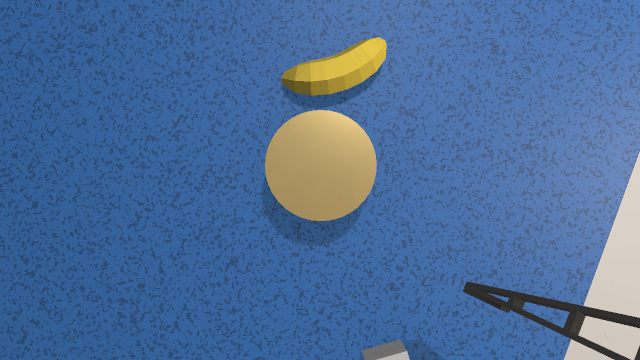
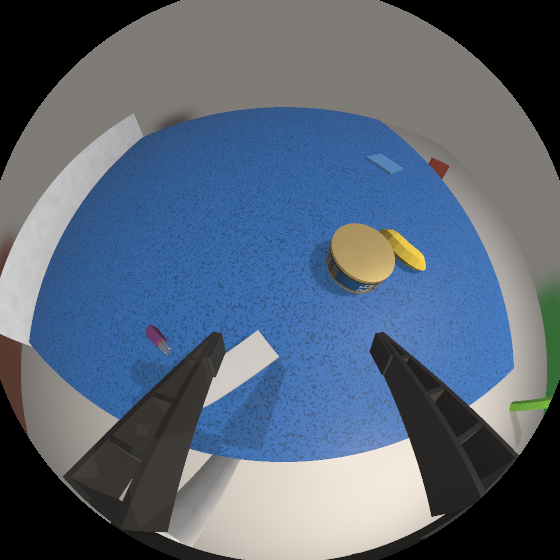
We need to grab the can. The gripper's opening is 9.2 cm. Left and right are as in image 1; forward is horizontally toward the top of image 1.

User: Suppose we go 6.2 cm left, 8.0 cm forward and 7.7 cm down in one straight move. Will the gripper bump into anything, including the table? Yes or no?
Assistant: Yes
